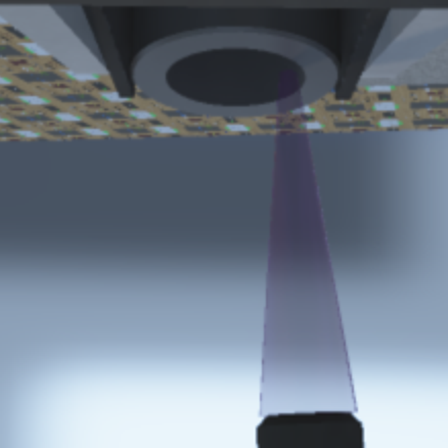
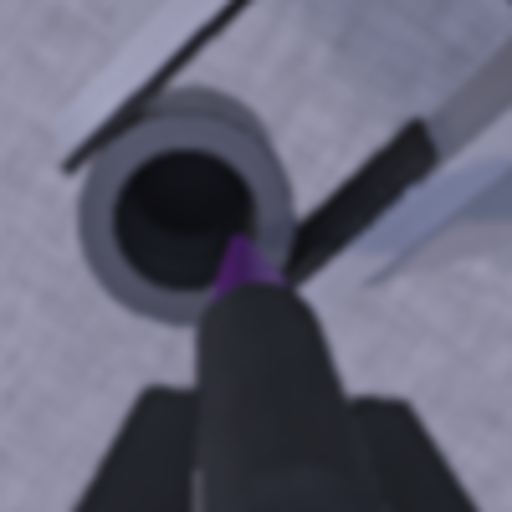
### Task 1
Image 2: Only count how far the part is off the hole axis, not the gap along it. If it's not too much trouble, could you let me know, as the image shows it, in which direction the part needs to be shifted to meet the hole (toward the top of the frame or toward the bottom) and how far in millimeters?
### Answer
Toward the top of the frame, 2.3 mm
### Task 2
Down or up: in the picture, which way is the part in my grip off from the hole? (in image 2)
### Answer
down
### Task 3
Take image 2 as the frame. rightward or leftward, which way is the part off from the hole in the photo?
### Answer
rightward
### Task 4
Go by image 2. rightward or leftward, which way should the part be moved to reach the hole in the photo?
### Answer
leftward
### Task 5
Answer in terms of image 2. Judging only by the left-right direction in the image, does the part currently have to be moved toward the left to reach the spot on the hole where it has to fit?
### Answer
Yes
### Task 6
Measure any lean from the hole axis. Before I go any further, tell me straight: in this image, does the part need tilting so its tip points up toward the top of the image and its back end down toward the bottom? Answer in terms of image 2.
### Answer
No
